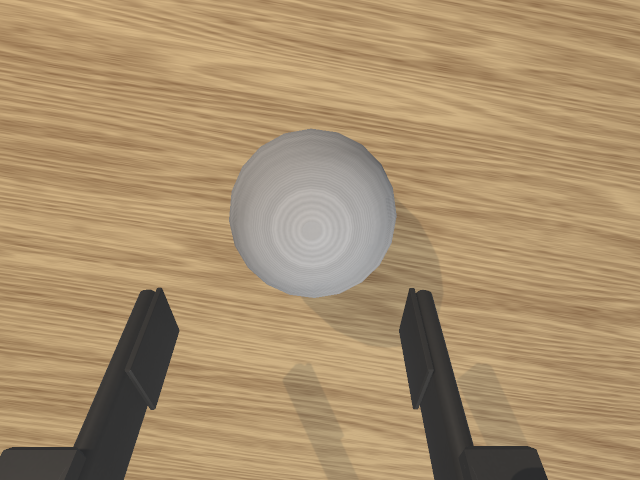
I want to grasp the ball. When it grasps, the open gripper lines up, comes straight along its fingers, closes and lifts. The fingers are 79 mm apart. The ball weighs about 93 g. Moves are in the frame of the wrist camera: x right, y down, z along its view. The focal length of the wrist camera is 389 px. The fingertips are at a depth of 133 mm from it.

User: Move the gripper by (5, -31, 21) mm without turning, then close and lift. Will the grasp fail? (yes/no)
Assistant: no
